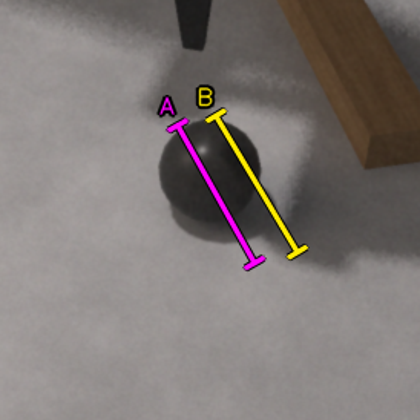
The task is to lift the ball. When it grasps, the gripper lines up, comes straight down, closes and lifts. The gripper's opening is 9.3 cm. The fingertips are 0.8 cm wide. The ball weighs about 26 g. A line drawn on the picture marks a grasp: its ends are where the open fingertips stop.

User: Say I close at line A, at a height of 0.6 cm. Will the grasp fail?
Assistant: No.
